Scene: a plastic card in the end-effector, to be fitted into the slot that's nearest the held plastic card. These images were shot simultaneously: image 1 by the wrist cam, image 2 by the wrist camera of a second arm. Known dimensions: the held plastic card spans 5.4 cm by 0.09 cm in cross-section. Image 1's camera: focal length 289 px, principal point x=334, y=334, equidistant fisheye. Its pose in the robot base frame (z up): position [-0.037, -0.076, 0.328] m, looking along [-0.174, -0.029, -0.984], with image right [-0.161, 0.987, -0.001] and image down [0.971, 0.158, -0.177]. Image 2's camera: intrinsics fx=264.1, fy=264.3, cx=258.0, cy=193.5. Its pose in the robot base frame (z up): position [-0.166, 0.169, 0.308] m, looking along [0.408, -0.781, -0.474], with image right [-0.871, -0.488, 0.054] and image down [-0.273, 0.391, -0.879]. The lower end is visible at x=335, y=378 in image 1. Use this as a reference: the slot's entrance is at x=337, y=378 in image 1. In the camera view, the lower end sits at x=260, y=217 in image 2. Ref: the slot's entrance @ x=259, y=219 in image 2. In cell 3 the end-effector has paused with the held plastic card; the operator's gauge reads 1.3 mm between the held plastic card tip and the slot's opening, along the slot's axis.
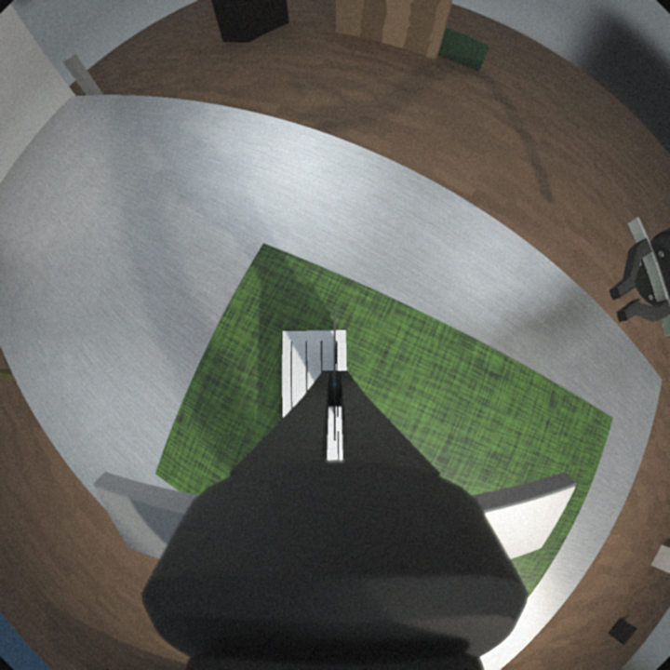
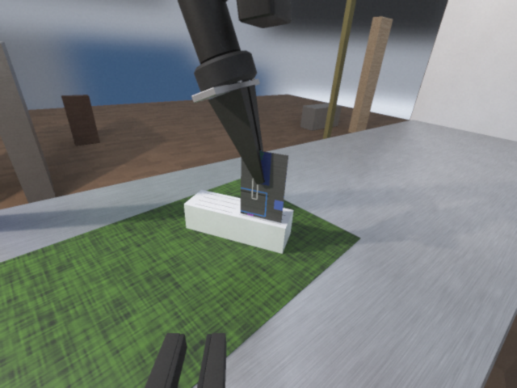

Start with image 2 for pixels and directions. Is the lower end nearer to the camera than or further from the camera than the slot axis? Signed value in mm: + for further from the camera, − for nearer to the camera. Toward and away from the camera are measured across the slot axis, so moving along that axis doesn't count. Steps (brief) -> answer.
Lower end at x=260, y=217, slot at x=259, y=219
Gap along the axis ≈ 1.3 mm
Pushed straight in, it lands at x=260, y=218
Its miss has a component of 0.5 px further from the camera
Scale that way ≈ 0.45 px/mm
Offset = 0.5 / 0.45 = 1.1 mm
Final answer: 1.1
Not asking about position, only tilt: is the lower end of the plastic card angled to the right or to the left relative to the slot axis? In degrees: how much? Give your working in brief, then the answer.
Lower end at x=260, y=217
50 mm back along its center line: x=262, y=181
If it were straight, that would be at x=262, y=181
The difference has a component of 0.3 px to the left
At about 0.87 px/mm, that's 0.3 / 0.87 = 0.3 mm
Its upper end leans asin(0.3 / 50) = 0° that way
Final answer: 0°
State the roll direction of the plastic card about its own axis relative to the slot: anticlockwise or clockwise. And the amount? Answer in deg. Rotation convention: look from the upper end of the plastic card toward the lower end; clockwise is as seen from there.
Clockwise, 1°
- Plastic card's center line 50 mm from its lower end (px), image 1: x=335, y=376
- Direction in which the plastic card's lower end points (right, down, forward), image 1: [0.00, 0.17, 0.99]
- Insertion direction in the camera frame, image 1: [0.00, 0.18, 0.98]
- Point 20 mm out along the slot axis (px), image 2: x=260, y=205
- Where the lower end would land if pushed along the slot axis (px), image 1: x=335, y=378
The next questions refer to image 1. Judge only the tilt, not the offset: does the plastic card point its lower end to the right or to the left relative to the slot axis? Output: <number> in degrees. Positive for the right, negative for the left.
0
